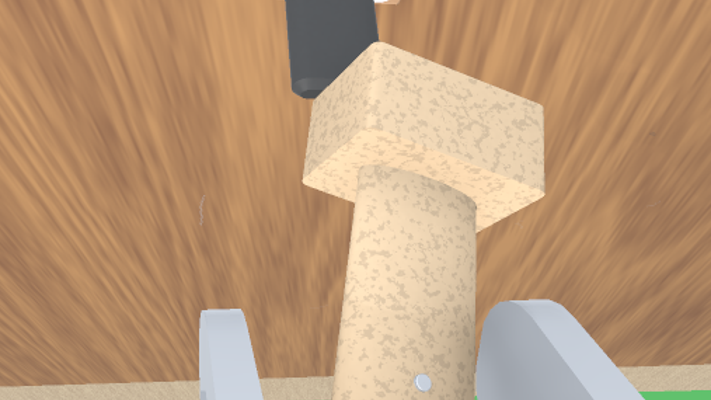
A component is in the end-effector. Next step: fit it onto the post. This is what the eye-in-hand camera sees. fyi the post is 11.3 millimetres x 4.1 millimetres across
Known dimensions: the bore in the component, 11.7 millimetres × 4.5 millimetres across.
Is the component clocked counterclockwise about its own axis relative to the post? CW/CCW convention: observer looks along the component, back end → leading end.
No
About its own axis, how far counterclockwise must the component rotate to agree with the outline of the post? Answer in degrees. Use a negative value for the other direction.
15
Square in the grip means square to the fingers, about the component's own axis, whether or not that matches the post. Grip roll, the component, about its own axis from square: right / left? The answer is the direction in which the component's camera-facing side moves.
Right
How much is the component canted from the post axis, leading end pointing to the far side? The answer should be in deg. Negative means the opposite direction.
6
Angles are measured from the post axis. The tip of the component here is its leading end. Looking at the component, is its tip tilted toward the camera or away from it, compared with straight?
away
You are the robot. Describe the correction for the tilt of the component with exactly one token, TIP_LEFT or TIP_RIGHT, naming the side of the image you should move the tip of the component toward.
TIP_LEFT
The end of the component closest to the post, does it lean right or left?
It leans right.
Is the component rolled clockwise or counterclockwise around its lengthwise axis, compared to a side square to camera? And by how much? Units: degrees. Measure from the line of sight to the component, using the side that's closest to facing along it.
33° clockwise
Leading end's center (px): x=423, y=103
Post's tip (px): x=338, y=95
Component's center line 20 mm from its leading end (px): x=413, y=256
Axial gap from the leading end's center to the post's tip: 2.3 mm
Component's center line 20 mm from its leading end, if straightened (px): x=447, y=262
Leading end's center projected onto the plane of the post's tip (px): x=421, y=87
